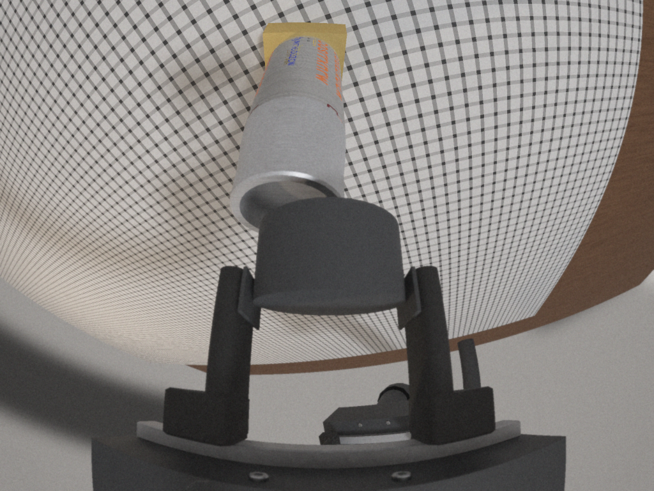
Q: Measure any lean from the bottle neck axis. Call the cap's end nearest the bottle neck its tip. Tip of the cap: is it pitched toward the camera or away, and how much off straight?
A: Toward, 6°

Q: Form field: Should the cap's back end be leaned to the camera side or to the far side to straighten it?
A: The back end should be leaned 6° to the camera side.

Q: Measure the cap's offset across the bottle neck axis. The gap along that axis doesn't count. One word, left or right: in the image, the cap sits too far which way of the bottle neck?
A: right

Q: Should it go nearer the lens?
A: No

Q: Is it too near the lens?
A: Yes
